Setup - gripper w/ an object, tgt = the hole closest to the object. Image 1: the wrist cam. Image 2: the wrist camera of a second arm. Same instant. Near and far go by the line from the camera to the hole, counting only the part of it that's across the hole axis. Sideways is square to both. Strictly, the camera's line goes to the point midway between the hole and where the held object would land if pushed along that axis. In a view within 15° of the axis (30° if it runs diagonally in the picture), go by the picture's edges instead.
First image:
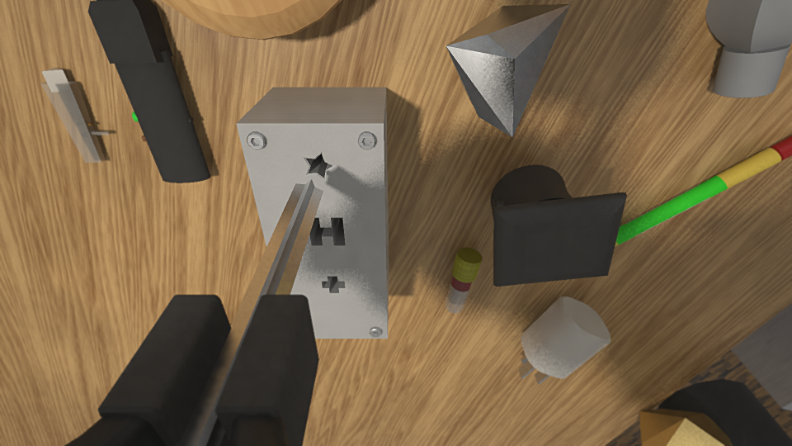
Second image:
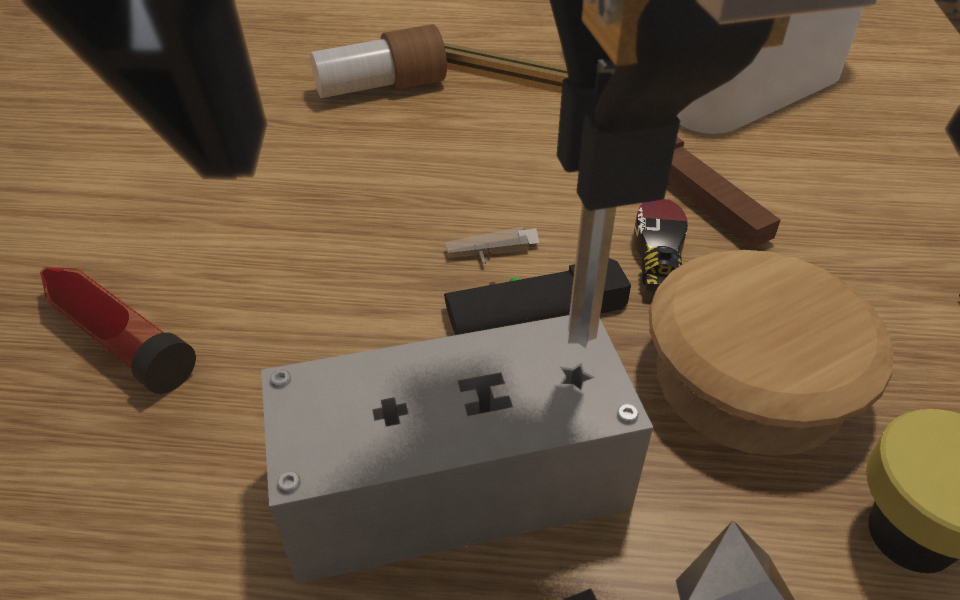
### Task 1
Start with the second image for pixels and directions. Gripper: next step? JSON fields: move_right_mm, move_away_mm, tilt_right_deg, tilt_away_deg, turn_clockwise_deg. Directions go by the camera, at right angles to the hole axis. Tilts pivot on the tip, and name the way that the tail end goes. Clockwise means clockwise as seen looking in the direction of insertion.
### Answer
{"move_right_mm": 0.0, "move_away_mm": 0.0, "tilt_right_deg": 0, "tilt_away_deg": 0, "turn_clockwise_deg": 0}
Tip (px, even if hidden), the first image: (309, 190)
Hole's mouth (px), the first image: (318, 166)
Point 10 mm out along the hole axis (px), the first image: (313, 180)
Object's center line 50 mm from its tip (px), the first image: (260, 315)
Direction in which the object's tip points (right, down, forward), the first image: [0.00, -0.56, 0.83]
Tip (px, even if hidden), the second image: (580, 338)
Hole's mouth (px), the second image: (575, 376)
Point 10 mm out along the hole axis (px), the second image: (578, 353)
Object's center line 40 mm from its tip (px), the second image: (595, 227)
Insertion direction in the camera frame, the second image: [0.00, 0.71, 0.70]
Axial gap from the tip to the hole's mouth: 1.65 cm
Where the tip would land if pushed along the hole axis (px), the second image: (575, 376)
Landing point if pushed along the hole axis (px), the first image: (318, 166)

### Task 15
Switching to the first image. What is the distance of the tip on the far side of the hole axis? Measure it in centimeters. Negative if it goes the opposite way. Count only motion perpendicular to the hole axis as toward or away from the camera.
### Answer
0.00
